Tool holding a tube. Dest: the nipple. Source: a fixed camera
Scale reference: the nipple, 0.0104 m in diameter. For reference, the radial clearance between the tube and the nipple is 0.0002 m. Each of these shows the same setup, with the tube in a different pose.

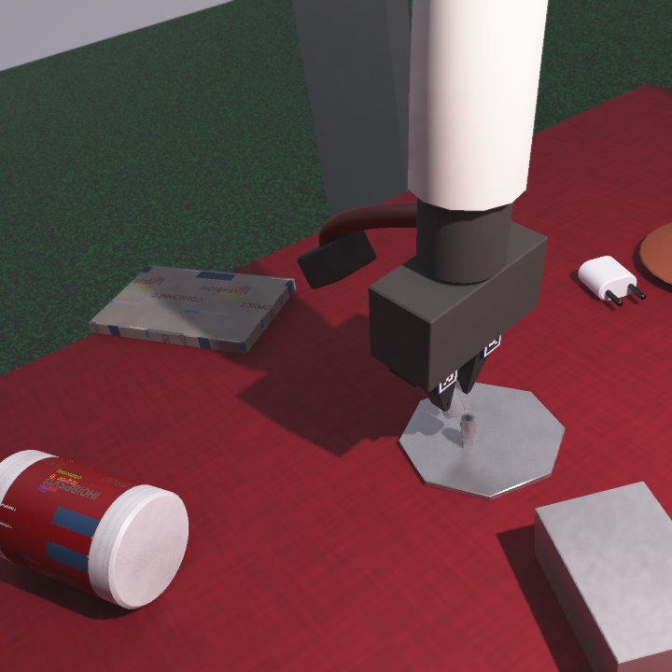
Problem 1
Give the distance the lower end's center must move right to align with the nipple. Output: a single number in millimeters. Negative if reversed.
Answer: 6.6
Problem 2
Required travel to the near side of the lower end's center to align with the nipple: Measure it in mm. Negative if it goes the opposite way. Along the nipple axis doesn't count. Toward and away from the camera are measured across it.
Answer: 1.8
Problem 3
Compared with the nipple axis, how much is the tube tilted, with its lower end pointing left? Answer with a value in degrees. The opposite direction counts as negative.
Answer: -17
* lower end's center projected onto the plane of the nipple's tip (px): (457, 416)

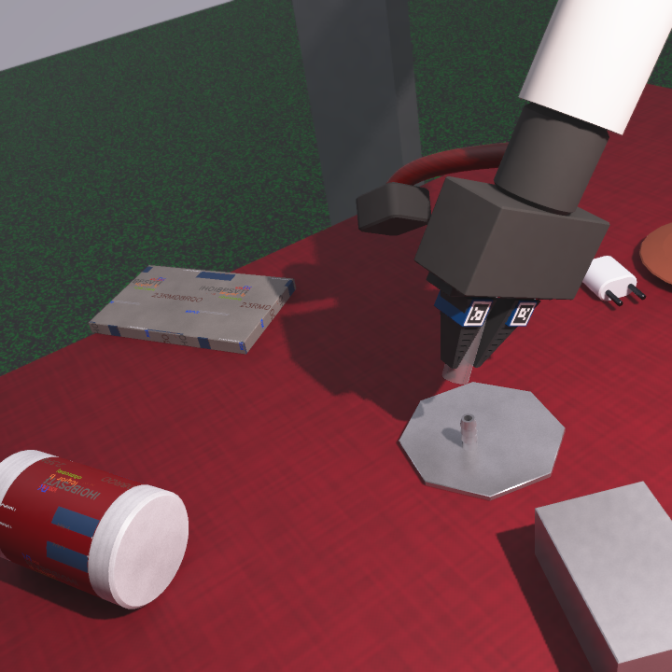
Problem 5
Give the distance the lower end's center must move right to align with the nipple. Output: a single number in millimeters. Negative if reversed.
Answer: 6.3
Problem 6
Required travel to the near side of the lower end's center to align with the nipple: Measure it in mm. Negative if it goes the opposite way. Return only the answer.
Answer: 3.2
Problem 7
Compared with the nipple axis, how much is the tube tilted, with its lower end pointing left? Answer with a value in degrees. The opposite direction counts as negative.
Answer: 19
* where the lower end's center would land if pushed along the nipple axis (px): (457, 415)

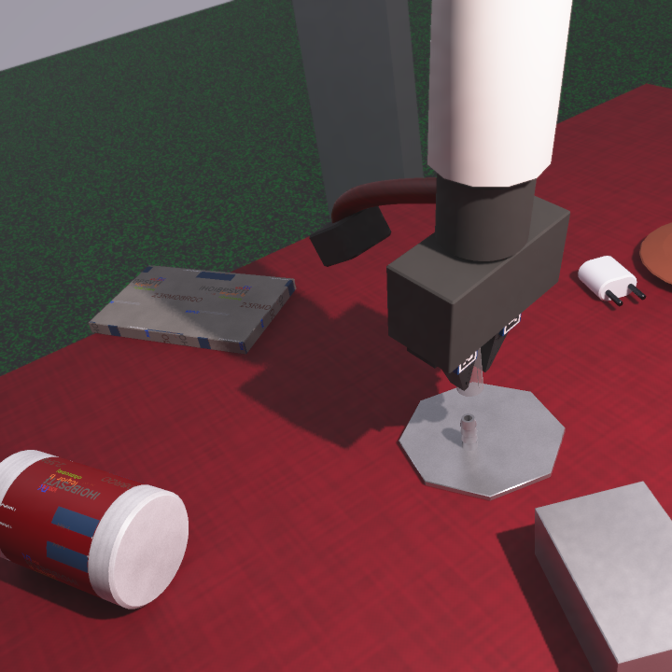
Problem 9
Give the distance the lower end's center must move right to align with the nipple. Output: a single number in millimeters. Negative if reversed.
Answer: -2.5
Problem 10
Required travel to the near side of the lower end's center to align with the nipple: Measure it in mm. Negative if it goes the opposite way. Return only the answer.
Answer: 7.8
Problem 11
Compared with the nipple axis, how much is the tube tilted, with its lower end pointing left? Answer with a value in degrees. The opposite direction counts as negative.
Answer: -1
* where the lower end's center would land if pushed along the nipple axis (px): (471, 409)

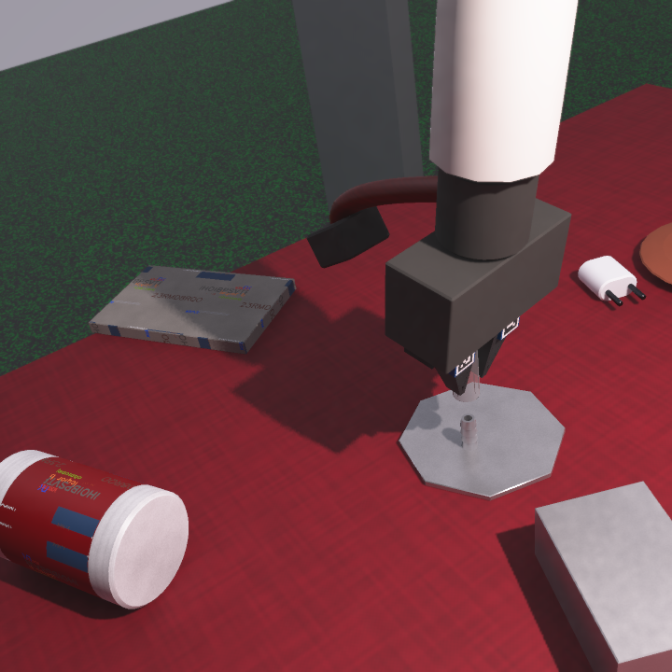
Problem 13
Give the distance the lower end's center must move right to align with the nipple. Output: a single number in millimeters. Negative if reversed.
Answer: 0.0
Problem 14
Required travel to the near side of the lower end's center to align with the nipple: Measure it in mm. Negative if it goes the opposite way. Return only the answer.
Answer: 0.0
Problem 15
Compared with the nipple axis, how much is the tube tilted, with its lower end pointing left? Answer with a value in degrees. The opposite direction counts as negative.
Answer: 0
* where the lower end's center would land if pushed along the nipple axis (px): (468, 418)
